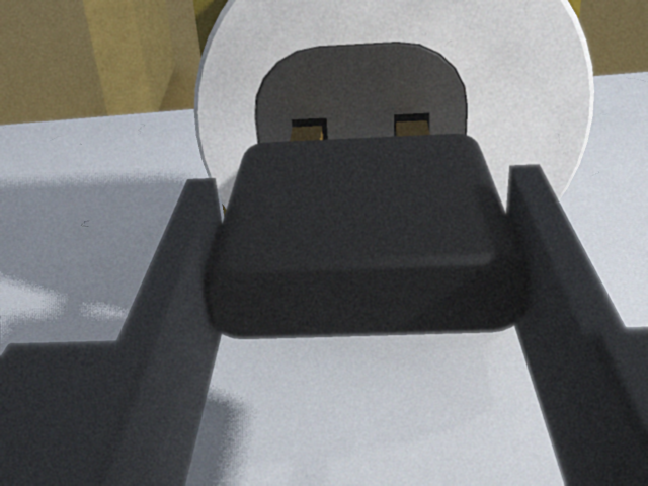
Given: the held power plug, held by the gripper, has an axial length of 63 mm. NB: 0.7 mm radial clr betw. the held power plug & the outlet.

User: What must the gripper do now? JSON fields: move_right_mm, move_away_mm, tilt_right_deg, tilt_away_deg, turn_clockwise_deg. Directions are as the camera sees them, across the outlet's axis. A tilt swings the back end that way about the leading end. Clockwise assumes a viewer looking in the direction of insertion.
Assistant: {"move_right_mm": 0.3, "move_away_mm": 0.3, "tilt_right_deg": 0, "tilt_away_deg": 0, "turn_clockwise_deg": 0}
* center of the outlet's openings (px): [360, 127]
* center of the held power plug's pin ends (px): [359, 132]
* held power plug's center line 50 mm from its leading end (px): [363, 254]
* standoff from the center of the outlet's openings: 3.0 mm
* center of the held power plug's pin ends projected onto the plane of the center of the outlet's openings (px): [359, 126]
